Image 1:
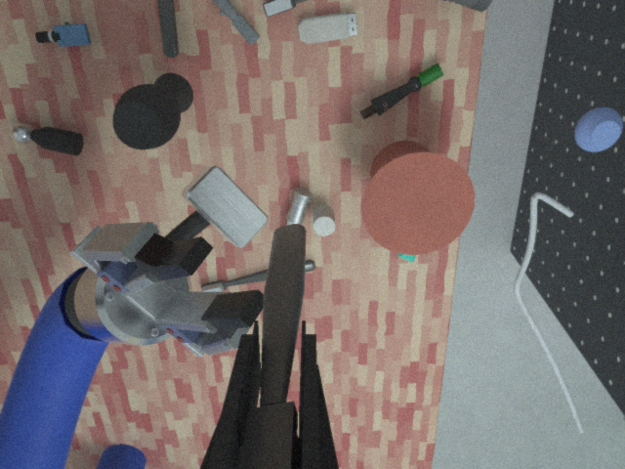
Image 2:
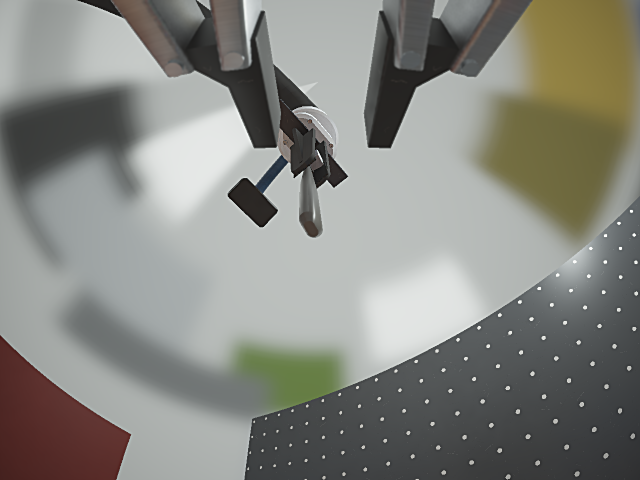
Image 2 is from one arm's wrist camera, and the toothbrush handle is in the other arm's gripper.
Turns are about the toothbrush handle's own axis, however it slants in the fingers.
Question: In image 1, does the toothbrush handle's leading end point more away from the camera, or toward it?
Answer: away
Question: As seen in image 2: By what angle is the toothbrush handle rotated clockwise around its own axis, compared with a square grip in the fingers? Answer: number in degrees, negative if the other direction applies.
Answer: 12.8
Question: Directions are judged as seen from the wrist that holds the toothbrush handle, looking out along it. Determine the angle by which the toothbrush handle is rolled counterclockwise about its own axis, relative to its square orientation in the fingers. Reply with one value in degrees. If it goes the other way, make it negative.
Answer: 12.8
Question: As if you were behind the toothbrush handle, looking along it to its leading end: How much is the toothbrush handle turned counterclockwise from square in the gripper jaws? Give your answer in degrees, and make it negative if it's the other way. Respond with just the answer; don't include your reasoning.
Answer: 12.8
